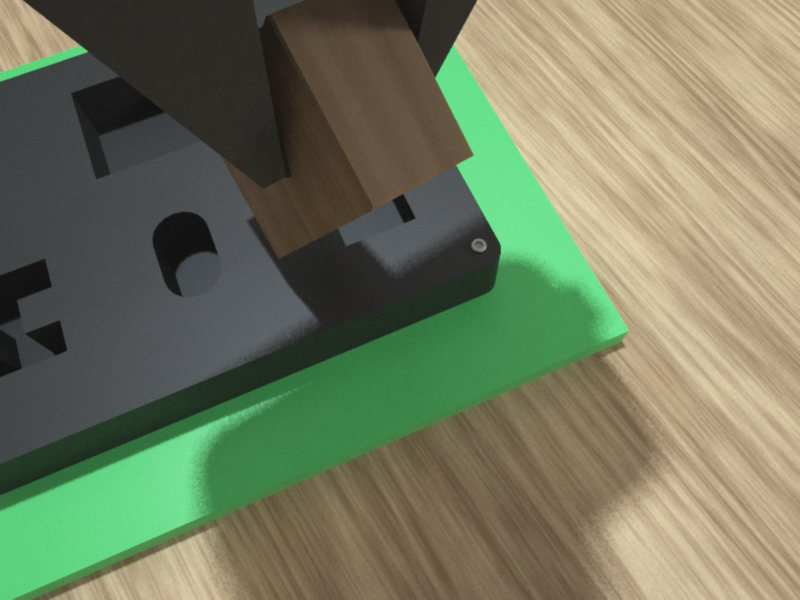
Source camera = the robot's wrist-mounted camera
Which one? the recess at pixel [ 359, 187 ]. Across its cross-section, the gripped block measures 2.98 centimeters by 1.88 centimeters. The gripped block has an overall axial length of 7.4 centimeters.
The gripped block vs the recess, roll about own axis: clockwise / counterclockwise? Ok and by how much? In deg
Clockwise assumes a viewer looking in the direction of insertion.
Counterclockwise, 10°
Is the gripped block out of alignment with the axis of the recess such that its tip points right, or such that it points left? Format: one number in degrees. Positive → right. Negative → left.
-16
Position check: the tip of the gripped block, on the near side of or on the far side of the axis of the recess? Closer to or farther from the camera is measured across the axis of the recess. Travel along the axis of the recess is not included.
Near side
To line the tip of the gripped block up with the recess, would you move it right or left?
Right
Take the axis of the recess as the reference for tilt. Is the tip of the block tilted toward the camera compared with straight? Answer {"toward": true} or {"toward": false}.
{"toward": false}
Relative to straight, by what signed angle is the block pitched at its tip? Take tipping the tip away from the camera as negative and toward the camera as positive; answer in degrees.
-27°
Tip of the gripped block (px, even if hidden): [281, 187]
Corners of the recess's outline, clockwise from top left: [305, 156], [371, 132], [416, 218], [346, 246]
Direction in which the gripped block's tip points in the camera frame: [-0.35, 0.03, 0.94]
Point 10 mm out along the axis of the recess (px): [355, 165]
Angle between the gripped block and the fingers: 29°
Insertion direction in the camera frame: [0.04, 0.40, 0.91]
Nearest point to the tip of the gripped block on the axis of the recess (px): [352, 149]
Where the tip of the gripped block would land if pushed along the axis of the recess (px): [294, 222]
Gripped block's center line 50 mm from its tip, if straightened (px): [224, 30]
